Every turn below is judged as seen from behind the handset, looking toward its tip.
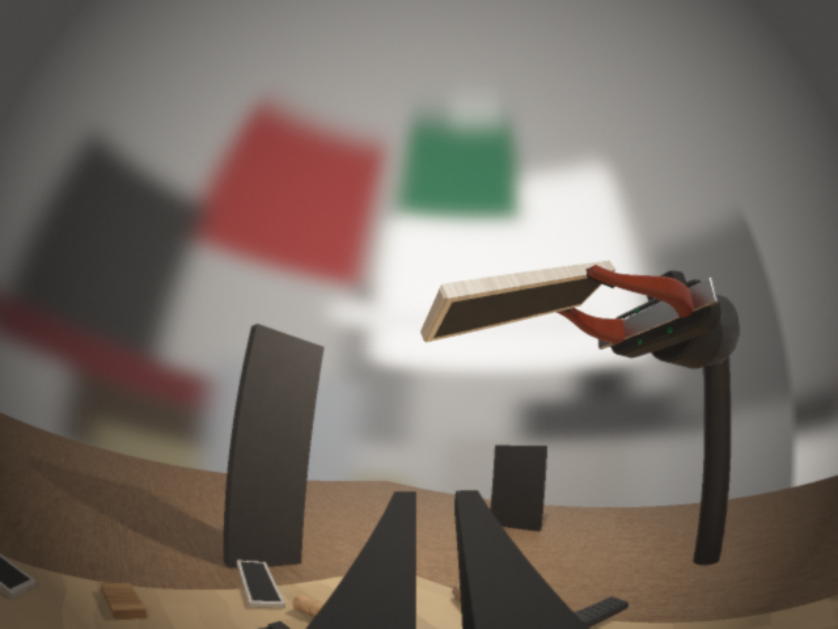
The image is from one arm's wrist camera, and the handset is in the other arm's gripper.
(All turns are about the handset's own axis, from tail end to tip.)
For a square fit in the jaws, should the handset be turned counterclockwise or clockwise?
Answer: Counterclockwise
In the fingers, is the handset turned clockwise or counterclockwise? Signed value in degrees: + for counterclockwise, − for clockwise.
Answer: -13
